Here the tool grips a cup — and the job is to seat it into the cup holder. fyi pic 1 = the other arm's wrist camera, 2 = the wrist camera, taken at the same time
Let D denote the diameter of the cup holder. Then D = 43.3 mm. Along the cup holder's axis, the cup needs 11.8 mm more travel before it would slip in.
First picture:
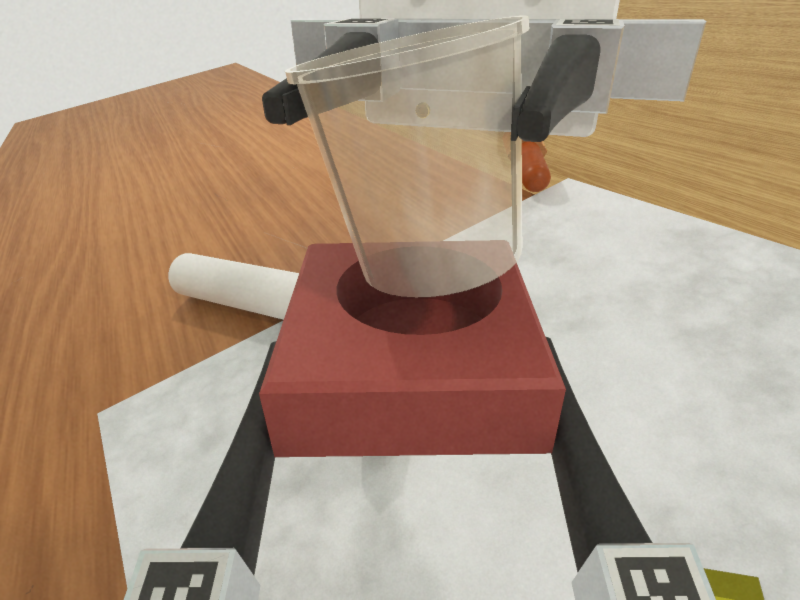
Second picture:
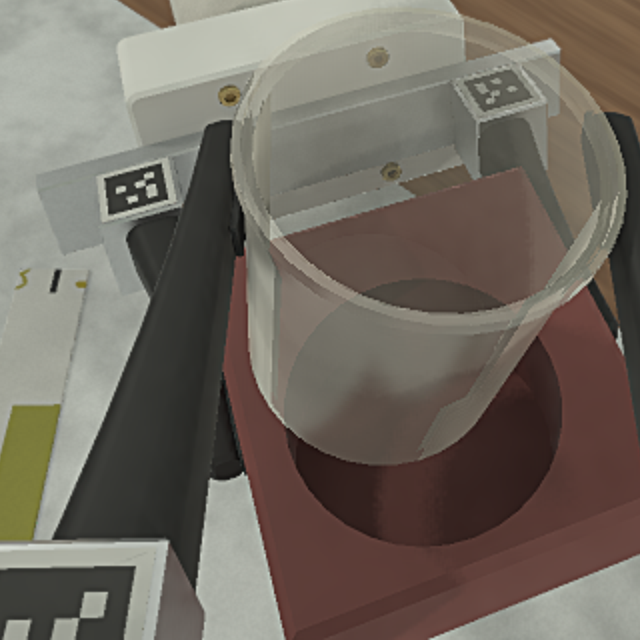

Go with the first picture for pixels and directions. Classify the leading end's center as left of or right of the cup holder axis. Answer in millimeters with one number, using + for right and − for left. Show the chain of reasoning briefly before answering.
Leading end at [440, 255], cup holder at [418, 284]
Gap along the axis ≈ 11.8 mm
Pushed straight in, it lands at [439, 296]
Its miss has a component of 21.2 px right
Scale that way ≈ 3.88 px/mm
Offset = 21.2 / 3.88 = 5.5 mm
Answer: +5.5

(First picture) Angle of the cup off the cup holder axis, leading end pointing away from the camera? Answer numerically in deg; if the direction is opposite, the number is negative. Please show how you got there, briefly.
If it were straight, the cup would be seen about 61° from end-on
It's seen about 65° from end-on
Its rear end leans 65 - 61 = 4° farther from the camera, so its leading end points closer to the camera
Answer: -4

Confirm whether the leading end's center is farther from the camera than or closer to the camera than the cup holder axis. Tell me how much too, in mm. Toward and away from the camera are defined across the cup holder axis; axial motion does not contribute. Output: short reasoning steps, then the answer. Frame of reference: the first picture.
The first picture: leading end at [440, 255], cup holder at [418, 284]
The second picture: leading end at [376, 338], cup holder at [423, 399]
Let g be the gap along the axis, d the offset away from the first picture's camera, and s the offset to the right in the first picture
s ≈ 5.5 mm
In the first picture it looks 6.9 mm out along the axis: 0.85 g + 0.53 d - 0.01 s = 6.9
In the second picture it looks 8.8 mm out along the axis: 0.43 g - 0.87 d - 0.25 s = 8.8
Solving: g = 11.8 mm, d = -5.8 mm
Answer: 5.8 mm closer
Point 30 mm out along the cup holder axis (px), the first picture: [418, 173]
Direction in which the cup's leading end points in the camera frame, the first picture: [0.20, 0.85, 0.49]
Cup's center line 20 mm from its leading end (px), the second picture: [397, 265]
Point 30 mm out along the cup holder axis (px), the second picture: [421, 297]
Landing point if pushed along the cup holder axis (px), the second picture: [379, 375]

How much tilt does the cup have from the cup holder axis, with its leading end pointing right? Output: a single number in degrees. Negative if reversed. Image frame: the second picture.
-11
